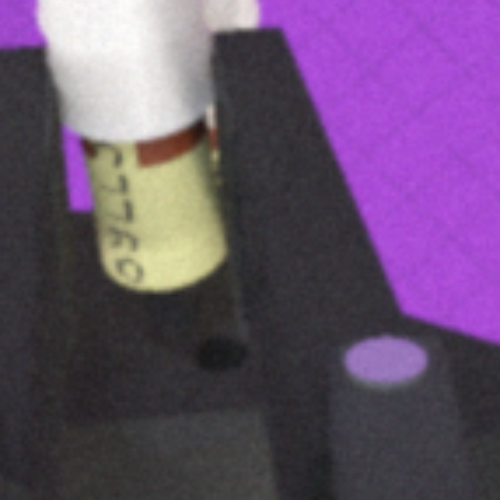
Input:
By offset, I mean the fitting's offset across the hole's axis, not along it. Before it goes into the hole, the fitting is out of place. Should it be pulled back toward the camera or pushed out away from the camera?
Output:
Pushed out
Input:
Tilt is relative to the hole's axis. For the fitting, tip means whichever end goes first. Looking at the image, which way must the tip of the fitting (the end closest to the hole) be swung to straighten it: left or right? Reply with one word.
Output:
left
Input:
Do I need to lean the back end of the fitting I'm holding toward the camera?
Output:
No.
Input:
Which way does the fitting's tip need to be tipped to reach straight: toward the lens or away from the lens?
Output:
Toward the lens, by 3°.
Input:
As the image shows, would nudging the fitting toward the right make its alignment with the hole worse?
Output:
No
